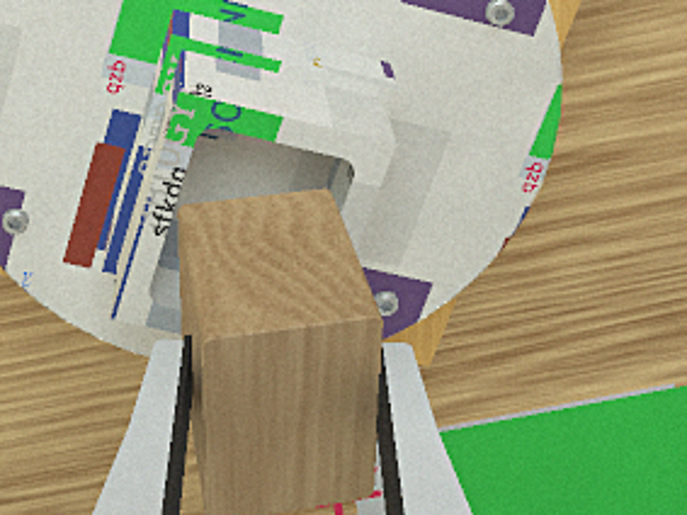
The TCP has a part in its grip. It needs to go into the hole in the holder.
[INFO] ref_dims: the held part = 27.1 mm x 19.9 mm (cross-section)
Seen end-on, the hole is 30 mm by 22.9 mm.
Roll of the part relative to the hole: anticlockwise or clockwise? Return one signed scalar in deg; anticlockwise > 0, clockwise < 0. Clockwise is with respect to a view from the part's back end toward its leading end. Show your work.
Across its leading end, its midline runs from (179, 290) to (329, 272)
Matched to the hole, that would run from (182, 272) to (325, 289)
So it's rolled about 17° anticlockwise
=> 17
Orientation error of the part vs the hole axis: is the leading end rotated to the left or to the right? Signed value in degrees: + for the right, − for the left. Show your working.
Leading end at (255, 281)
20 mm back along its center line: (287, 402)
If it were straight, that would be at (263, 397)
The difference has a component of 23.9 px to the right
At about 8.82 px/mm, that's 23.9 / 8.82 = 2.7 mm
Its back end leans asin(2.7 / 20) = 8° that way, so its leading end points to the left
=> -8
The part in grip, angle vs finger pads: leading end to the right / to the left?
left
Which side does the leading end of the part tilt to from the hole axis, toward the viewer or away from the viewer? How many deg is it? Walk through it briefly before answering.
Leading end at (255, 281)
20 mm back along its center line: (287, 402)
If it were straight, that would be at (263, 397)
The difference has a component of 7.9 px away from the viewer
At about 7.09 px/mm, that's 7.9 / 7.09 = 1.1 mm
Its back end leans asin(1.1 / 20) = 3° that way, so its leading end points toward the viewer
=> 3° toward
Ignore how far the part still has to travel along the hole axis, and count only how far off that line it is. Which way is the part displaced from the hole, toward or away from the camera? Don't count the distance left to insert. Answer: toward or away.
toward
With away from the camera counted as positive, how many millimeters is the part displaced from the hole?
-0.9 mm
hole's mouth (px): (250, 233)
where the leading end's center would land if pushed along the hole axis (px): (252, 227)
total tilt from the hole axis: 8°
